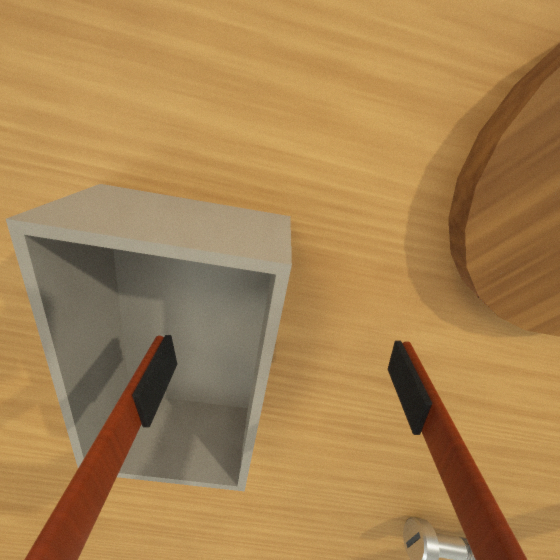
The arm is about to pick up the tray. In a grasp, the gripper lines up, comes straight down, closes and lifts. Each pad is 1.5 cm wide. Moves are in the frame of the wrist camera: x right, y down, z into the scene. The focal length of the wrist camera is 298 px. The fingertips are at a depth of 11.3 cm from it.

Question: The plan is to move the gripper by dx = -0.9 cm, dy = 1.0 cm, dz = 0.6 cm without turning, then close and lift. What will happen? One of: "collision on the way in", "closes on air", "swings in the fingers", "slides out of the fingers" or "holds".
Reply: holds
